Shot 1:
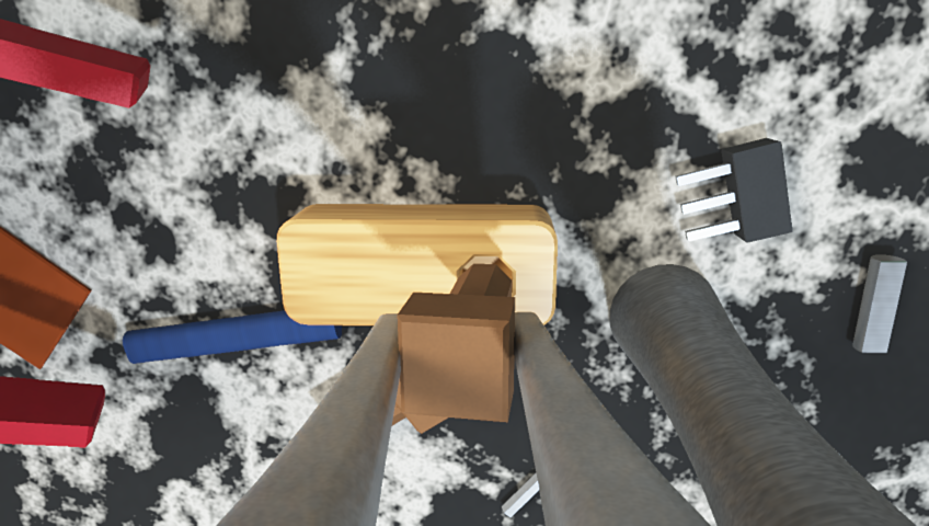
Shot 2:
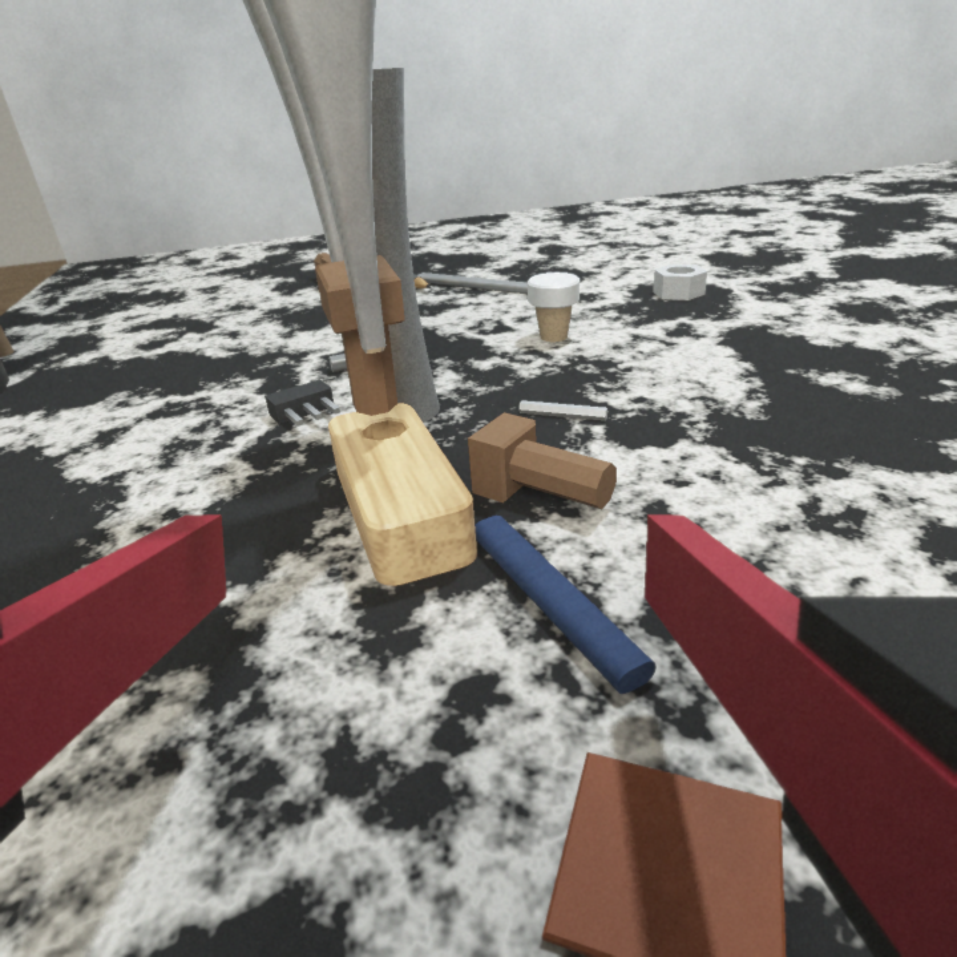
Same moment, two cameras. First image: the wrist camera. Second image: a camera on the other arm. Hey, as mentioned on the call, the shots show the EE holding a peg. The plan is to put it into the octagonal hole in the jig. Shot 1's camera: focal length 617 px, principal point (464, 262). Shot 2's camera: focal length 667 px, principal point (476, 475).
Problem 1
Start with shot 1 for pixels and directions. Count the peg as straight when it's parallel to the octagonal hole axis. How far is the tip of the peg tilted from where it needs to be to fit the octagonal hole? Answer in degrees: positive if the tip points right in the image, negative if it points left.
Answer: +6°
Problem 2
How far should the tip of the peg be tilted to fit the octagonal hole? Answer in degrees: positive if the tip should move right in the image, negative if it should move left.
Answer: -6°
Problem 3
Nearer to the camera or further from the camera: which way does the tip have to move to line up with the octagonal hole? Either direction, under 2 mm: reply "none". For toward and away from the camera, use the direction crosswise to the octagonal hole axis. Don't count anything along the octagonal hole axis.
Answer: none
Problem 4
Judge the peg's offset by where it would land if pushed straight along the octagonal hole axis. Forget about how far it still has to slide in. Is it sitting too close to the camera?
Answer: Yes
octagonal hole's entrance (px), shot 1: (486, 282)
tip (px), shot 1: (484, 289)
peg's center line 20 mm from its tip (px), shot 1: (472, 320)
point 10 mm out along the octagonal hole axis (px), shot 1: (485, 296)
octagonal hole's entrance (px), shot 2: (383, 428)
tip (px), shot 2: (375, 403)
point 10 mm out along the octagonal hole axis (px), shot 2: (379, 400)
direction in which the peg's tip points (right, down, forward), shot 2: [0.03, 0.80, 0.60]
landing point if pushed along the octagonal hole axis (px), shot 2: (379, 429)
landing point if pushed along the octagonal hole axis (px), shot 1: (485, 277)
